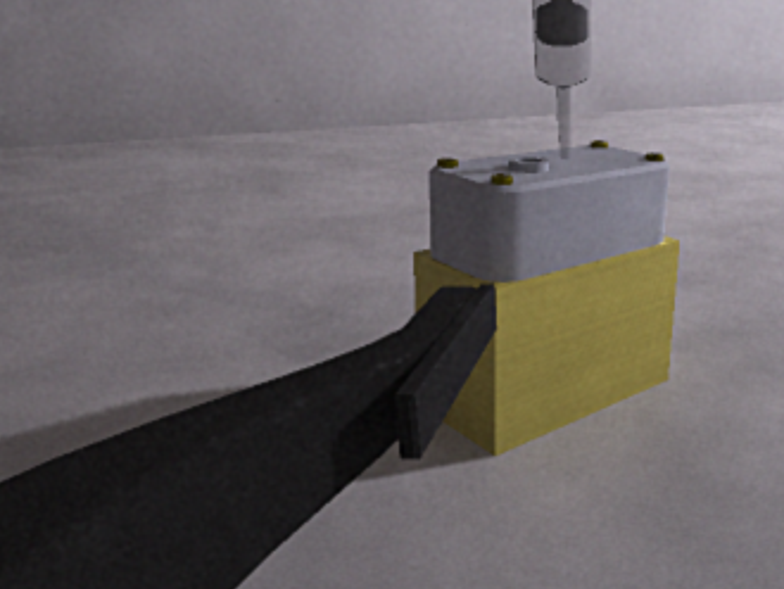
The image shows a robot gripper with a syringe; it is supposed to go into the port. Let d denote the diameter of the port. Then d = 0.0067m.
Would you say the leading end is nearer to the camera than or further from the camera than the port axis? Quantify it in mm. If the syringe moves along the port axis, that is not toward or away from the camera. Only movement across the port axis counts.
Can't tell exactly from this view: probably between 2.0 mm nearer and 11.0 mm further. I'd look again from closer, or from another side.
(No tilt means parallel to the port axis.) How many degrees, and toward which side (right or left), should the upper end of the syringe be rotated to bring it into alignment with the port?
3° to the right
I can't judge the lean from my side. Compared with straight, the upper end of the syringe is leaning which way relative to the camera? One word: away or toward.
toward
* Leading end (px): (565, 156)
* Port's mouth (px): (528, 160)
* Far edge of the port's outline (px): (529, 157)
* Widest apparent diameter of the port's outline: 26 px
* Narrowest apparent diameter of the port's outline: 5 px
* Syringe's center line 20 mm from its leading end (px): (563, 84)
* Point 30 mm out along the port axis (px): (531, 37)
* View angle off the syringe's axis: 59°
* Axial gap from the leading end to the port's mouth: 0.7 mm
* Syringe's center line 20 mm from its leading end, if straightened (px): (568, 76)
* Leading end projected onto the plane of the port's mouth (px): (565, 158)
